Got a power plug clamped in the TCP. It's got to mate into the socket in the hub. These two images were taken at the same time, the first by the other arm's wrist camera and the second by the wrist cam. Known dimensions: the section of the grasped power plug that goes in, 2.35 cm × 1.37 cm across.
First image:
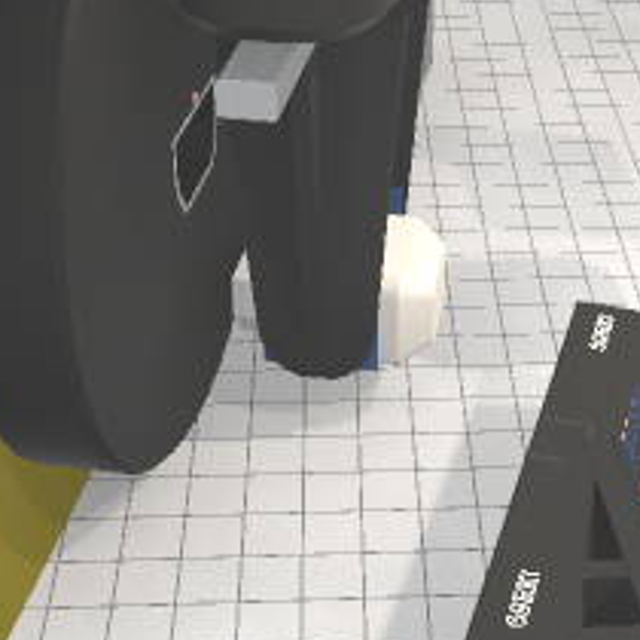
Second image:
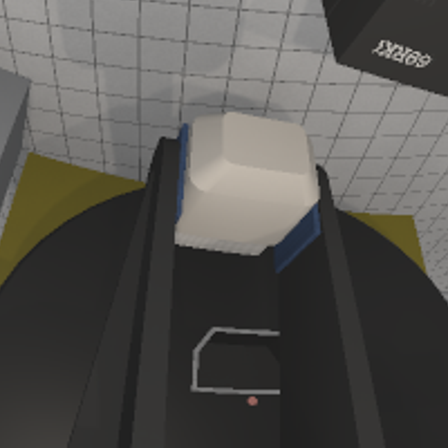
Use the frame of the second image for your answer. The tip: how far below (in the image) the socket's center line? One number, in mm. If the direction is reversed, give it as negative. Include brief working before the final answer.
Tip at (211, 225), socket at (251, 361)
Gap along the axis ≈ 5.0 mm
Pushed straight in, it lands at (205, 233)
Its miss has a component of 123.8 px toward the top of the picture
Scale that way ≈ 3.68 px/mm
Offset = 123.8 / 3.68 = 33.6 mm
Answer: -33.6
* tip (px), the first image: (248, 274)
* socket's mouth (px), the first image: (197, 148)
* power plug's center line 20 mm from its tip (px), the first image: (349, 284)
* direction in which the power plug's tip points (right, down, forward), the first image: [-0.99, -0.08, 0.12]
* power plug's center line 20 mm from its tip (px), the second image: (237, 187)
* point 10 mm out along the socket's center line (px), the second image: (268, 352)
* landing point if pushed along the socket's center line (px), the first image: (223, 272)
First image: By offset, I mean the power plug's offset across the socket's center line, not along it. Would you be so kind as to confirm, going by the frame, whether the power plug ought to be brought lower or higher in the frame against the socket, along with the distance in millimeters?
Higher, 22.3 mm
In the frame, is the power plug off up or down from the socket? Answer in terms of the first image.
down
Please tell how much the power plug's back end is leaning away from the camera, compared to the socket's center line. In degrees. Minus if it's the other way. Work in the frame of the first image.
0
